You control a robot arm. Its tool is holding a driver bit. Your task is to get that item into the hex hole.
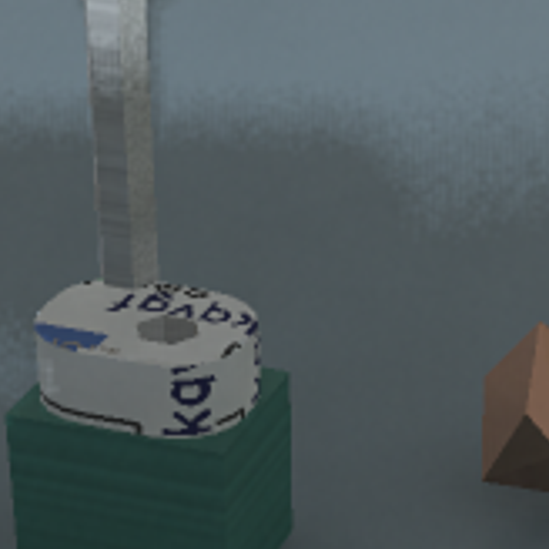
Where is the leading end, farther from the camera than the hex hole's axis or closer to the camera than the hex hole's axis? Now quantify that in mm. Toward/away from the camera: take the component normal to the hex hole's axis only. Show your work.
Leading end at [129, 279], hex hole at [167, 329]
Gap along the axis ≈ 6.7 mm
Pushed straight in, it lands at [132, 326]
Its miss has a component of 3.5 px farther from the camera
Scale that way ≈ 3.5 px/mm
Offset = 3.5 / 3.5 = 1.0 mm
Final answer: farther, 1.0 mm
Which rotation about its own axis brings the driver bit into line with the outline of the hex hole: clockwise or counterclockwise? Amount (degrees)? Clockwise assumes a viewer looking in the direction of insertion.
clockwise, 1°
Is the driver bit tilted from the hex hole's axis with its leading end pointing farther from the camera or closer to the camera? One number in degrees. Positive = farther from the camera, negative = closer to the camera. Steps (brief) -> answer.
If it were straight, the driver bit would be seen about 65° from end-on
It's seen about 65° from end-on
Its top leans 65 - 65 = 0°
Final answer: 0
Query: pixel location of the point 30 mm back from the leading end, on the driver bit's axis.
[116, 49]
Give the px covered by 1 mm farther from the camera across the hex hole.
3.5
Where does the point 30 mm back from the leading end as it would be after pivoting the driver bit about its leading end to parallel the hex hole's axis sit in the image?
[116, 49]
